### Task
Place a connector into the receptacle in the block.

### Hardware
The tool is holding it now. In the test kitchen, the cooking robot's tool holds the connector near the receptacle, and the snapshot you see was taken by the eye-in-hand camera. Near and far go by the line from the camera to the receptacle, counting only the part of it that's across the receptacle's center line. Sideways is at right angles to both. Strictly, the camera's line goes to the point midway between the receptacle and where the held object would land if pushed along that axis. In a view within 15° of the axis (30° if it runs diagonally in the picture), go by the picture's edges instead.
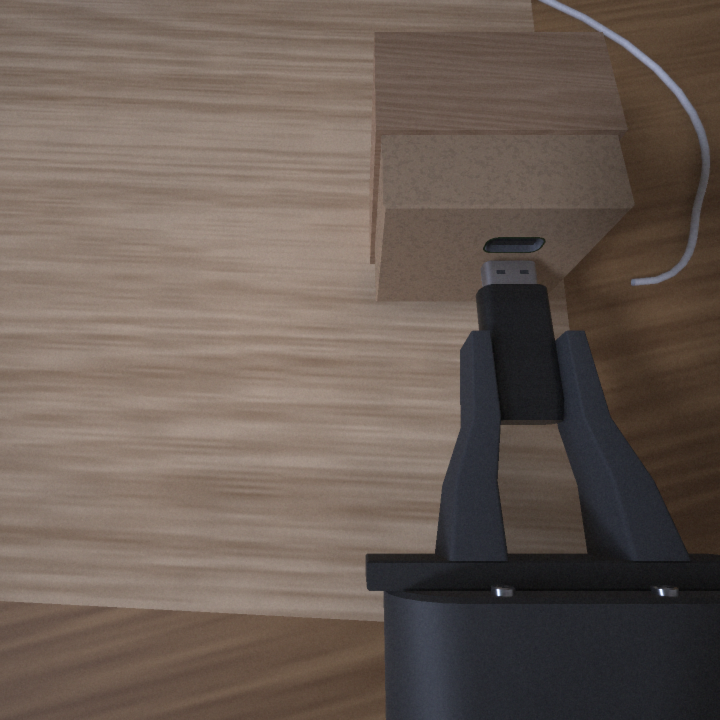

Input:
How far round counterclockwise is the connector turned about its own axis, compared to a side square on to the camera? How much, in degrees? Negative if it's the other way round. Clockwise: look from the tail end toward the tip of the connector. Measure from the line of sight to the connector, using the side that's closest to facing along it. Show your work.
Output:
Across its tip, its midline runs from [481, 265] to [533, 265]
Square to the camera, that would run from [480, 270] to [535, 260]
So it's rolled about 22° clockwise
=> -22
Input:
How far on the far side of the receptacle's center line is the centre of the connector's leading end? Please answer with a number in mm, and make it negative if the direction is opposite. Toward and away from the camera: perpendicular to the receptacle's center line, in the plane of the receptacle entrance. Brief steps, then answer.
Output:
Tip at [507, 265], receptacle at [513, 245]
Gap along the axis ≈ 4.0 mm
Pushed straight in, it lands at [506, 254]
Its miss has a component of 7.8 px farther from the camera
Scale that way ≈ 1.64 px/mm
Offset = 7.8 / 1.64 = 4.8 mm
=> 4.8
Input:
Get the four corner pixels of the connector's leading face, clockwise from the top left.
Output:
[484, 260], [537, 260], [528, 271], [478, 271]
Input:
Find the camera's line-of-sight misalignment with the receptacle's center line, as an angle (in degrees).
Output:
59°
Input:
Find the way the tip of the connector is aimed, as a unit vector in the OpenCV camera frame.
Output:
[0.00, -0.95, 0.30]
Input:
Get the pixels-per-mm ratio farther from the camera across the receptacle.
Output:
1.7
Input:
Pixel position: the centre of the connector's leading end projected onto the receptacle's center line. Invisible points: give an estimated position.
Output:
[515, 256]
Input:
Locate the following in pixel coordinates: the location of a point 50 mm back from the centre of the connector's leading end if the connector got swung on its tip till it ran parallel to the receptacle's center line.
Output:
[526, 421]
